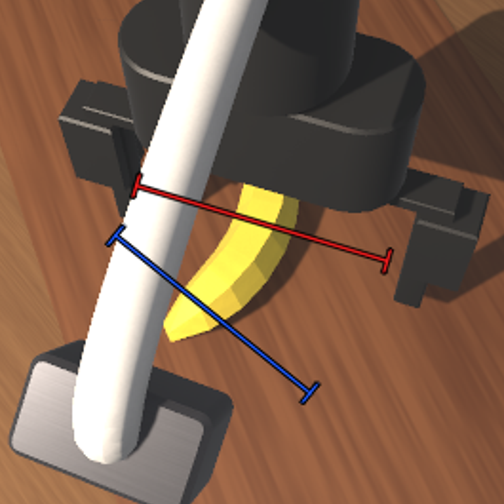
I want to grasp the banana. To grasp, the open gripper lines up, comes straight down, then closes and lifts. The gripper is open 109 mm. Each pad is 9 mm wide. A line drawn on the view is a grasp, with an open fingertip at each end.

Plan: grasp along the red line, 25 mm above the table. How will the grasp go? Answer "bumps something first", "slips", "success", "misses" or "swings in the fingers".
misses
